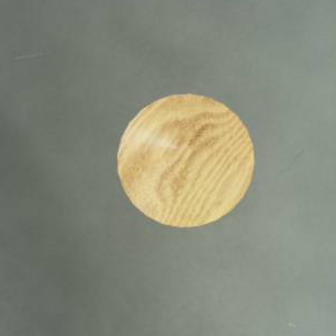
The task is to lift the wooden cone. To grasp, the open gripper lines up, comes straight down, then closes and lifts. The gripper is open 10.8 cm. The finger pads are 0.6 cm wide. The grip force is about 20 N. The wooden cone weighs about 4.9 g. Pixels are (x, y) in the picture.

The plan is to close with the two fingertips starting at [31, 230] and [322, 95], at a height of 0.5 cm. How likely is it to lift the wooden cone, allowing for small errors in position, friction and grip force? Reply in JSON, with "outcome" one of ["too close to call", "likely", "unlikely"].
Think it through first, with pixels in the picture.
Way in: clear.
The fingers overlap it by 0.8 cm from their tips.
They meet a corner or a slope.
That's too steep for friction to hold.
Answer: {"outcome": "unlikely"}
